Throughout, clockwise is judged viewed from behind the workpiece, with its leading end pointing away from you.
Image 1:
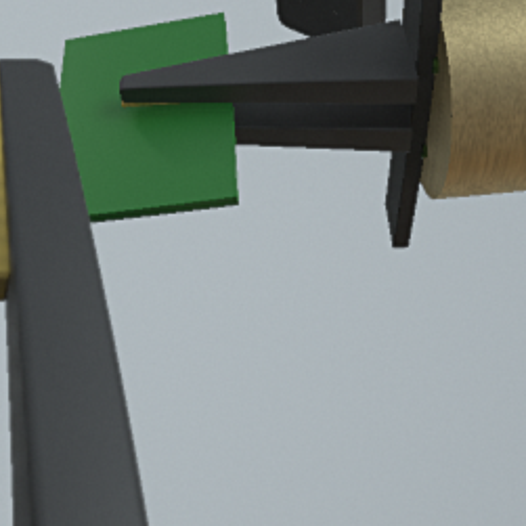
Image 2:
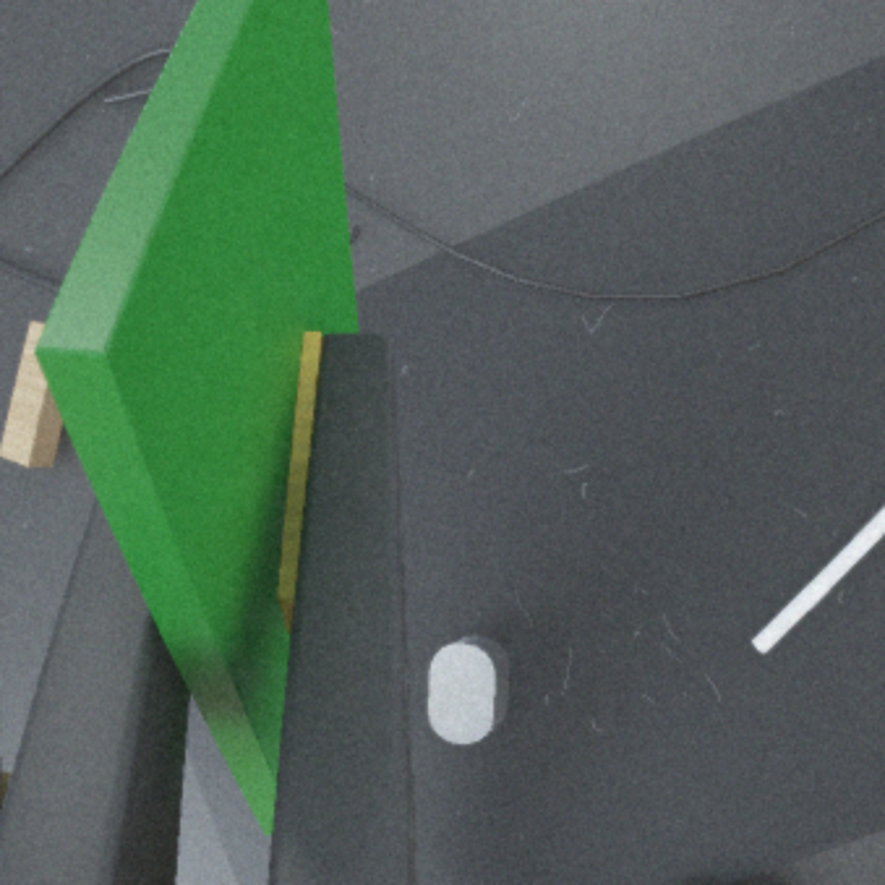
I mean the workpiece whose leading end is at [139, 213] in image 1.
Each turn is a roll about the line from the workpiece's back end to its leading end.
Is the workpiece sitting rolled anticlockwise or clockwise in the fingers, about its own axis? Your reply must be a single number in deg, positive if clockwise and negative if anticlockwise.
+6
